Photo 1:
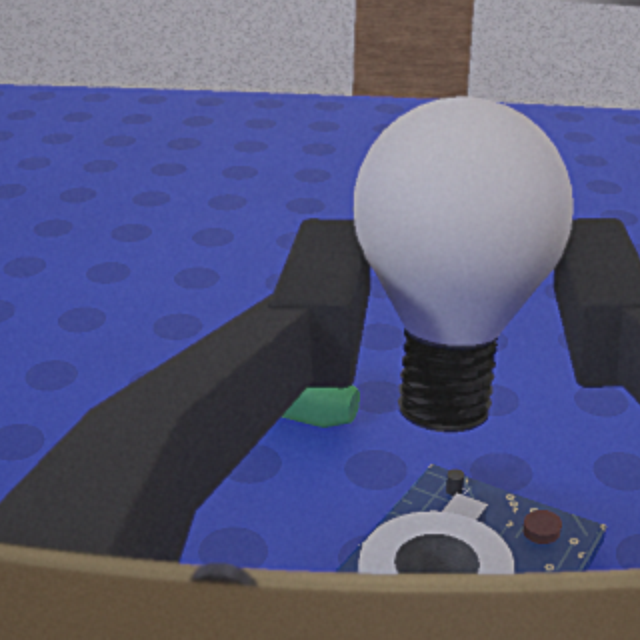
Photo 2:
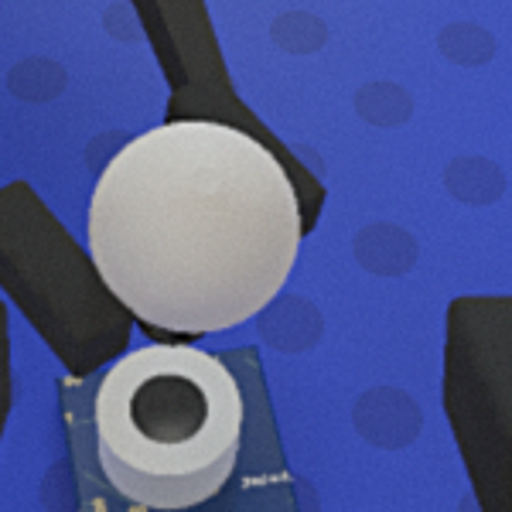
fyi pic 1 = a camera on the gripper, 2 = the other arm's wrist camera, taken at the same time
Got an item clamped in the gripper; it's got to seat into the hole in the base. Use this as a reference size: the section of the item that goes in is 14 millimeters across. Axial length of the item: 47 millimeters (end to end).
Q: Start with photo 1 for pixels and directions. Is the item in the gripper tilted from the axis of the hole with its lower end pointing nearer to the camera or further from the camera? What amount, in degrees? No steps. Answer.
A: 10° nearer
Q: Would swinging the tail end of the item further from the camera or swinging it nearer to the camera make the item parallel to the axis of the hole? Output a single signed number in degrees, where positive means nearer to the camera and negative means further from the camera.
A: 10
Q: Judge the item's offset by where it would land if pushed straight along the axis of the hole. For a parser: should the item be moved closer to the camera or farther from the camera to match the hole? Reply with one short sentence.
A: It should be moved farther from the camera.
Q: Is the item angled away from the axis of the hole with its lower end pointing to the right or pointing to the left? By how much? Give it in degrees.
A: 1° left
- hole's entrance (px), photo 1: (437, 562)
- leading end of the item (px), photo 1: (443, 412)
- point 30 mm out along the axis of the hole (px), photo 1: (448, 424)
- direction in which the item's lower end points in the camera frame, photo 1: [-0.09, 0.98, 0.20]
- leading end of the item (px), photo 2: (172, 309)
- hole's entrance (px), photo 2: (168, 408)
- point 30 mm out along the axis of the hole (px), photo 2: (171, 325)
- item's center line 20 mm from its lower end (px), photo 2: (185, 260)
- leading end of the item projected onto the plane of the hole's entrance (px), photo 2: (169, 401)
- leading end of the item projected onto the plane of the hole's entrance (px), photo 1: (432, 566)
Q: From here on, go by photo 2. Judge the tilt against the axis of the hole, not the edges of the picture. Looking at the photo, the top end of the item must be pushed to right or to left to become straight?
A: left
